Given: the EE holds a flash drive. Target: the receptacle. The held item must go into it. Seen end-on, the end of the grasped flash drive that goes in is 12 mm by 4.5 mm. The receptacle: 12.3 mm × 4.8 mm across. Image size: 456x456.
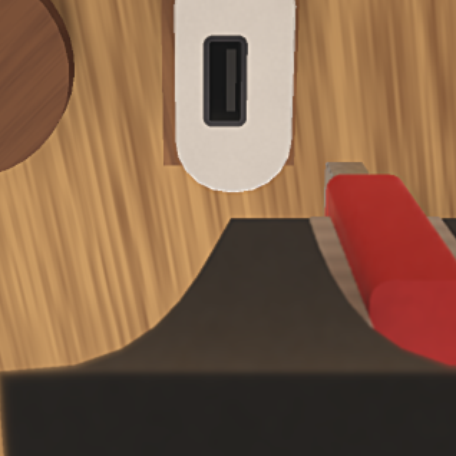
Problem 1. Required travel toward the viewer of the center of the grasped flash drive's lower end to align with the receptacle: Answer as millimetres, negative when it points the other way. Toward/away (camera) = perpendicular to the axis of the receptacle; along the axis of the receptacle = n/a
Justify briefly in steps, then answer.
Tip at [342, 209], receptacle at [225, 81]
Gap along the axis ≈ 25.8 mm
Pushed straight in, it lands at [312, 139]
Its miss has a component of 79.8 px away from the viewer
Scale that way ≈ 6.35 px/mm
Offset = 79.8 / 6.35 = 12.6 mm
Answer: 12.6
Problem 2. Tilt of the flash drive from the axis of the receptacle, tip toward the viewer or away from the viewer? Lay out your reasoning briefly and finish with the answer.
Tip at [342, 209]
20 mm back along its center line: [376, 289]
If it were straight, that would be at [380, 297]
The difference has a component of 8.4 px toward the viewer
At about 9.5 px/mm, that's 8.4 / 9.5 = 0.9 mm
Its rear end leans asin(0.9 / 20) = 3° that way, so its tip points away from the viewer
Answer: Away
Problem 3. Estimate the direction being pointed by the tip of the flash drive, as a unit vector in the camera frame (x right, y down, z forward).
[0.02, -0.23, 0.97]
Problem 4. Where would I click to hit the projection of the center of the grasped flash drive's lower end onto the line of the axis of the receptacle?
[231, 137]
